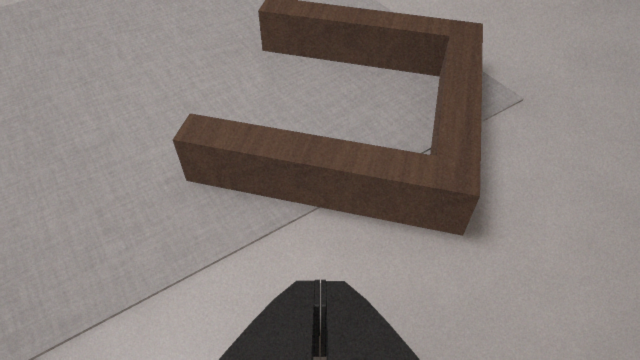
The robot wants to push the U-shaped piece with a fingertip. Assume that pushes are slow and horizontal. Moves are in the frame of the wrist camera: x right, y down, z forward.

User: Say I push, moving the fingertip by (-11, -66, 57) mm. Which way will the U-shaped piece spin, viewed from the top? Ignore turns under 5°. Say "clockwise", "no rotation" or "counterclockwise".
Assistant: clockwise

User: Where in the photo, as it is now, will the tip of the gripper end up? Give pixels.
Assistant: (295, 126)

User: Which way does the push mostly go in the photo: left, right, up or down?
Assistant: up

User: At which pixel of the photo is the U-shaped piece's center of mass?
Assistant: (376, 99)

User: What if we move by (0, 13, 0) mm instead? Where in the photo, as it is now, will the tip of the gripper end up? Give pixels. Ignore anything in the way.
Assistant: (320, 340)

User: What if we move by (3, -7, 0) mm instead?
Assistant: (328, 283)

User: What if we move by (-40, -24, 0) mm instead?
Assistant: (200, 229)
